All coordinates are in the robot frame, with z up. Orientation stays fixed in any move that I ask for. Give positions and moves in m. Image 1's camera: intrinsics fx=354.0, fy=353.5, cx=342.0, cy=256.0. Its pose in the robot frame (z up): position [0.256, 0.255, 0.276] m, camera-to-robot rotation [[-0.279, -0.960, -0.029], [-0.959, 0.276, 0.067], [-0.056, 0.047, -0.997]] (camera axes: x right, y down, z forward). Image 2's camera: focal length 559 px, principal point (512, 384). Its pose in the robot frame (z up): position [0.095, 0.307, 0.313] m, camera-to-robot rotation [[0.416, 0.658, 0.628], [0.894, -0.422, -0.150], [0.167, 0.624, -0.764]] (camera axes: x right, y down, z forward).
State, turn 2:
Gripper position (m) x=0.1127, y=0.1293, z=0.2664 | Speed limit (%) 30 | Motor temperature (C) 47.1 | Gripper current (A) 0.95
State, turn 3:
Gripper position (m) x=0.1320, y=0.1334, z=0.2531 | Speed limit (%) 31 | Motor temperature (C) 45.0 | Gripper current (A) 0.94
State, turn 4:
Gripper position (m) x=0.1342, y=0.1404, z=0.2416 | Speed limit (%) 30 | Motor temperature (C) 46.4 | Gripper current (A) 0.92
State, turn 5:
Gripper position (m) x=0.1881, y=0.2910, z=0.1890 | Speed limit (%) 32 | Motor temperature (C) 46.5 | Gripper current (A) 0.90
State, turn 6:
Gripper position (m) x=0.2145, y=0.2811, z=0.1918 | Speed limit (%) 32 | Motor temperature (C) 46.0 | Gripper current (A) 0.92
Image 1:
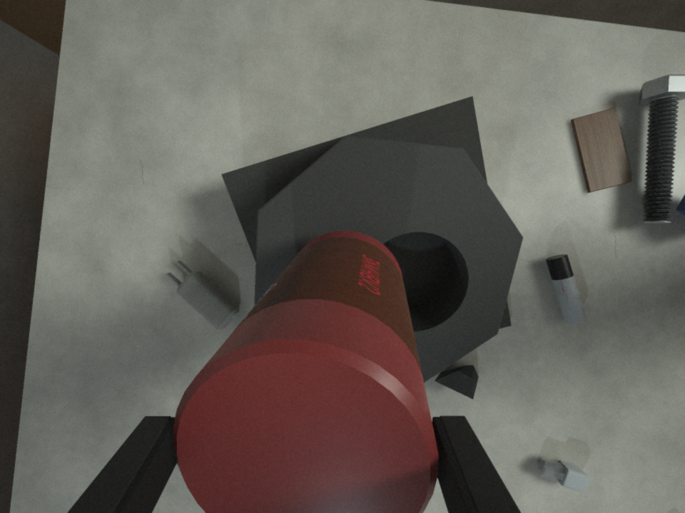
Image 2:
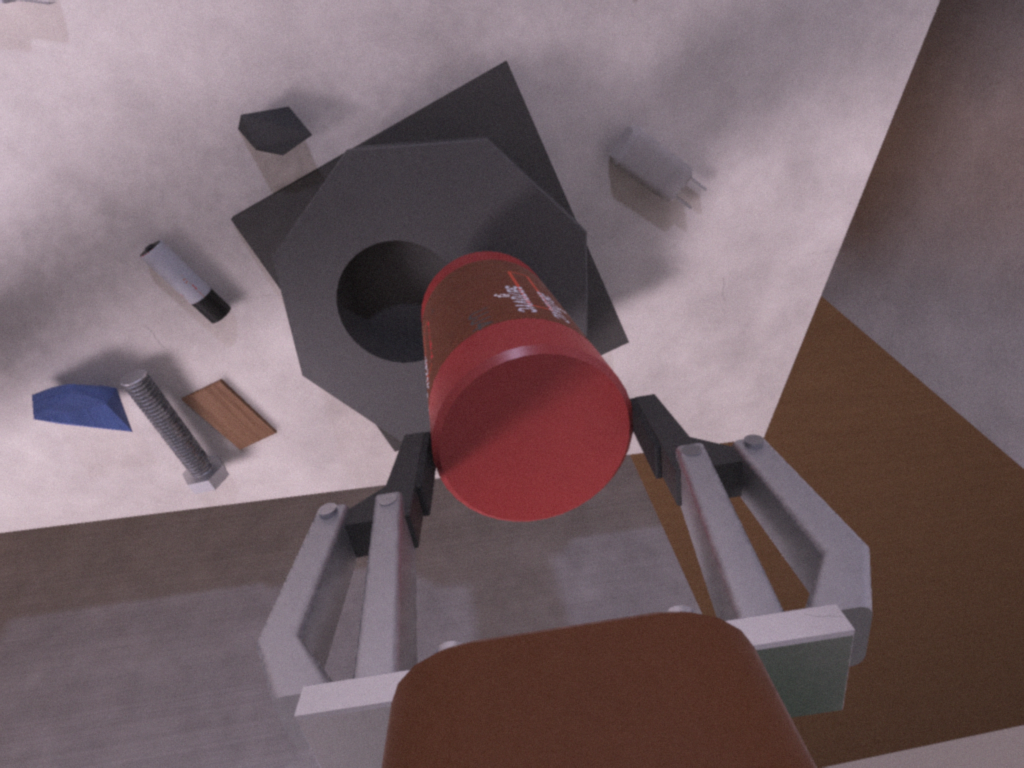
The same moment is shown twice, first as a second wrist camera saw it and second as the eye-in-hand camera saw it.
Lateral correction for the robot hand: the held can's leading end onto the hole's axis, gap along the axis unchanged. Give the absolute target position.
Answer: x=0.1966, y=0.2430, z=0.1869
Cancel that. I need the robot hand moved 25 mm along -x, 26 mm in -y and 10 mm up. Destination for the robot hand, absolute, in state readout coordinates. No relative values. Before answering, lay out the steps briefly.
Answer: Now at x=0.2145, y=0.2811, z=0.1918
Move by x=-0.0250, y=-0.0260, z=0.0100
x: 0.2145 - 0.0250 = 0.1895
y: 0.2811 - 0.0260 = 0.2551
z: 0.1918 + 0.0100 = 0.2018
=> x=0.1895, y=0.2551, z=0.2018
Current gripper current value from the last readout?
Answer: 0.92 A
